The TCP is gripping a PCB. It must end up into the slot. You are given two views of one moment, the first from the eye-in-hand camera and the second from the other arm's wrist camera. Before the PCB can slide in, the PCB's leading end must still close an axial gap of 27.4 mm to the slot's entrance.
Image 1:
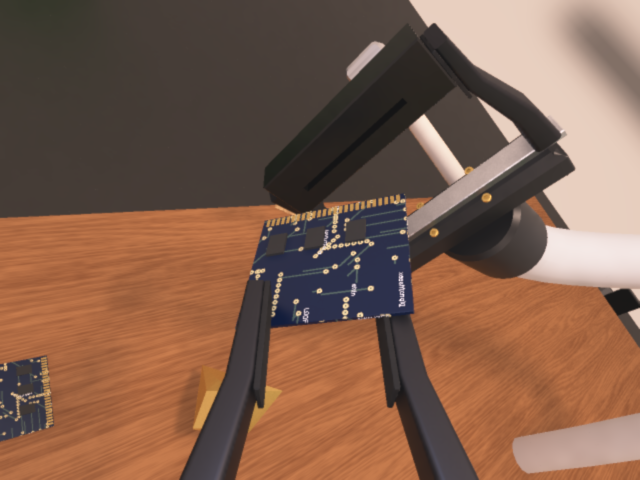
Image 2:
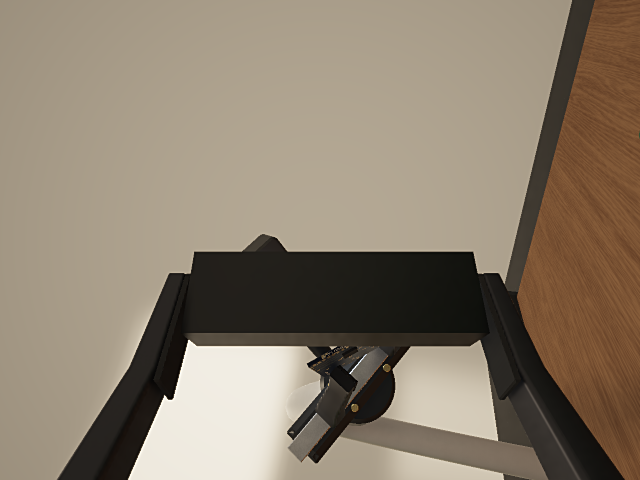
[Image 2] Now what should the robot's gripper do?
Tilt the PCB's back end 6 degrees left and 6 degrees toward the camera, pivoting on its leading end. Twist it 27 degrees counterclockwise, as seen from its back end. Shift the PCB 11.0 mm left and 5.6 mm toward the camera. Then slide it straight in.
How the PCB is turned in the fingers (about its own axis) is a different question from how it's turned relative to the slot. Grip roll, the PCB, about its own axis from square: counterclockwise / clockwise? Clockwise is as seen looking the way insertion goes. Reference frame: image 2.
Counterclockwise
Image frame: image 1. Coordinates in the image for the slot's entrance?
[351, 148]
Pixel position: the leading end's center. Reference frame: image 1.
[331, 208]
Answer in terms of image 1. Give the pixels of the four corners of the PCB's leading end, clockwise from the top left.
[266, 220], [402, 193], [403, 196], [268, 223]
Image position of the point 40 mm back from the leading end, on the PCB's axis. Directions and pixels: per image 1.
[320, 303]
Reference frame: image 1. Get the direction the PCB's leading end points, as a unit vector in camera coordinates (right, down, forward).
[0.10, -0.73, 0.68]
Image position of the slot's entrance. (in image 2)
[339, 314]
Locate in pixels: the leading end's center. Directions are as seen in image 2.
[369, 331]
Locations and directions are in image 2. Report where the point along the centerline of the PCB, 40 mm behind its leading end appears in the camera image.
[371, 347]
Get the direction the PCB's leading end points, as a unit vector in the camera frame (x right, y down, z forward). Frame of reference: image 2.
[-0.14, -0.40, -0.91]
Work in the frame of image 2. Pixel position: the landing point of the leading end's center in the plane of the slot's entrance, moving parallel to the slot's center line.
[378, 308]
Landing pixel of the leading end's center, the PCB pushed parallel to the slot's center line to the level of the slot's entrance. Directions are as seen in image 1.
[326, 165]
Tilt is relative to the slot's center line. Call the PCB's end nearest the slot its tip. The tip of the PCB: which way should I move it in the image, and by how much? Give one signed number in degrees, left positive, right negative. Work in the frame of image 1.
9°
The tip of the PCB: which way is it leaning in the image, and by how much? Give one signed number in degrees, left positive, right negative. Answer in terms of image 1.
-9°
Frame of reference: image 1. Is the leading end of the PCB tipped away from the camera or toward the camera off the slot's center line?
Toward
